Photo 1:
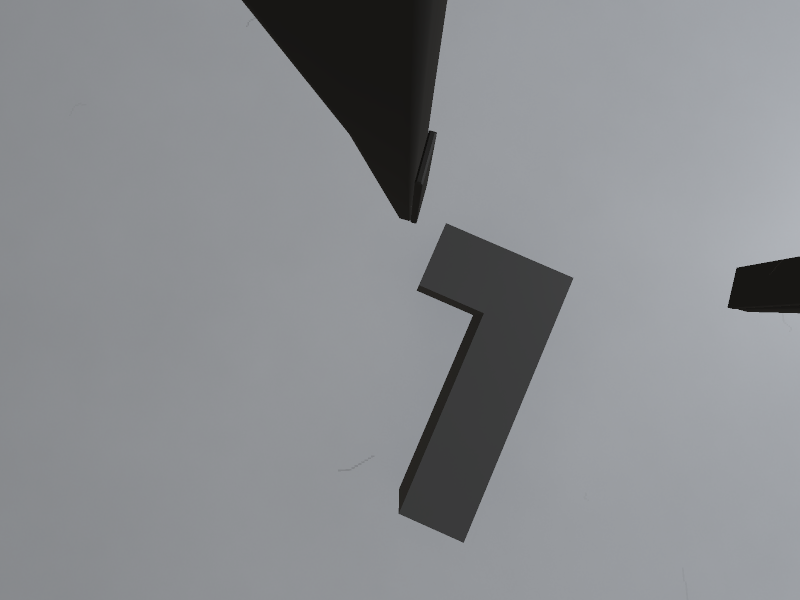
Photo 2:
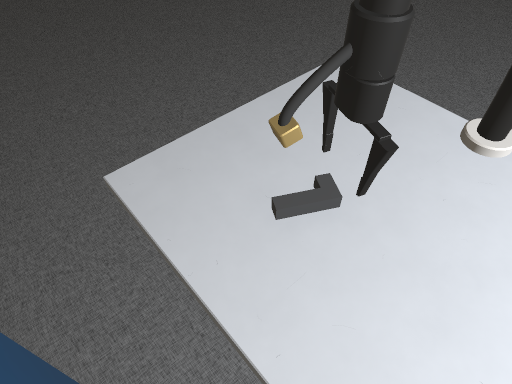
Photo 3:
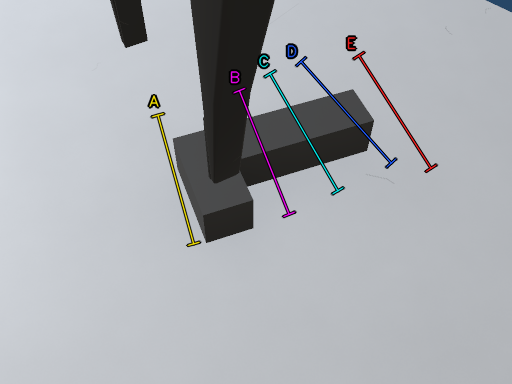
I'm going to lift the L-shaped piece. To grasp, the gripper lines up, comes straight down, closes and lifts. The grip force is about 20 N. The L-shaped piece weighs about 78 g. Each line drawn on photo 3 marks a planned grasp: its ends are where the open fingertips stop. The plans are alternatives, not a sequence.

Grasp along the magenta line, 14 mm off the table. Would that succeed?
Yes.

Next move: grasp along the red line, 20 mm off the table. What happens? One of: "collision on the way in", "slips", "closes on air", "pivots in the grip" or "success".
closes on air

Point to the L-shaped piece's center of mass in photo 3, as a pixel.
[263, 155]

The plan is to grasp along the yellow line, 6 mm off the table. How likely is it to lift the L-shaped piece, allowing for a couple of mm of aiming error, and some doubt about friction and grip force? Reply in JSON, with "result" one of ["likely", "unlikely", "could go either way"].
{"result": "unlikely"}
